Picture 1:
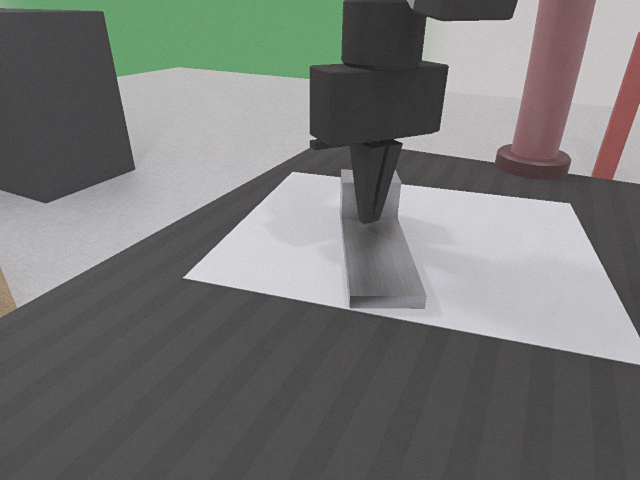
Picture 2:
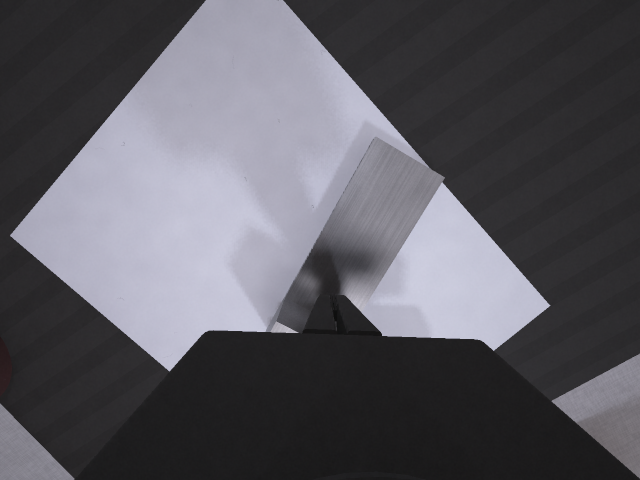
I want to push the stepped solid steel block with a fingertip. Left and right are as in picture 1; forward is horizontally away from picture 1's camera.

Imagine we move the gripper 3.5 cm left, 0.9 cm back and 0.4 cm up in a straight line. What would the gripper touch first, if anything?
Nothing
